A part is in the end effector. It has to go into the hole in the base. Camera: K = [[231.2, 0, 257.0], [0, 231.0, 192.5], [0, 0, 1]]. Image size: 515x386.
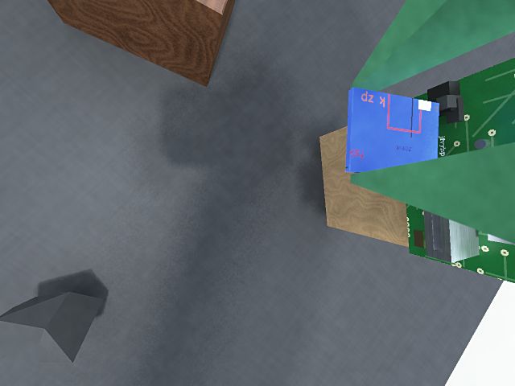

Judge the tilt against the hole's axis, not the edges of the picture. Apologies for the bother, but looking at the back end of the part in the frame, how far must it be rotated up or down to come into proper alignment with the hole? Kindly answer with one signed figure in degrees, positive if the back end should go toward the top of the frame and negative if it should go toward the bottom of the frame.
-9°
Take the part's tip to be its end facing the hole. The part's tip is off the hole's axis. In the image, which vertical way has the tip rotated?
Down
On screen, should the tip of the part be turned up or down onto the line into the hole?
up
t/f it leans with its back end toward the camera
false
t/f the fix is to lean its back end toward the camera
true
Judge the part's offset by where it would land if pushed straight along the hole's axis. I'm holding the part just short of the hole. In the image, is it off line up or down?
up
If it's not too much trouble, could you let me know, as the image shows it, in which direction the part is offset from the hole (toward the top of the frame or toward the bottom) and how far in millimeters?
Toward the top of the frame, 25 mm
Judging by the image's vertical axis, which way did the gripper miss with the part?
Up
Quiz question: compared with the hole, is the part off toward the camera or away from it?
Toward it
